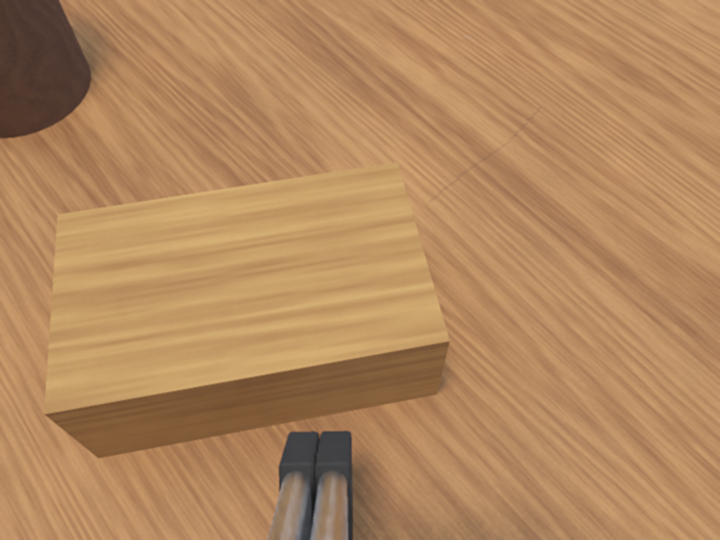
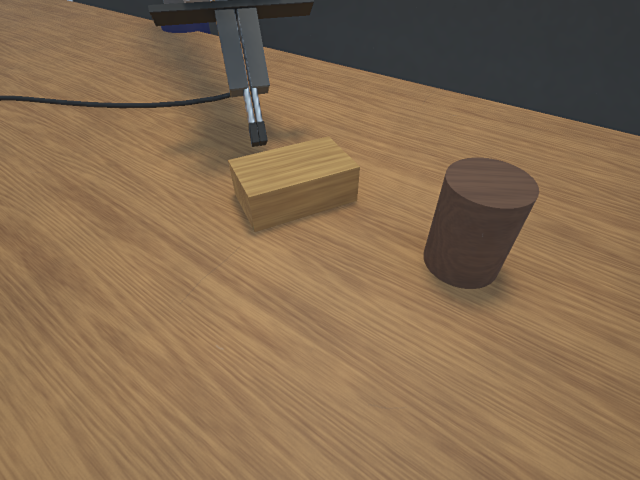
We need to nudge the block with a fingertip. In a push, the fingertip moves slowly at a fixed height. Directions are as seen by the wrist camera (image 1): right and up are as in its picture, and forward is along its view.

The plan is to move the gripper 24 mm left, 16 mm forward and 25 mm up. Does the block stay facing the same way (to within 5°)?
No
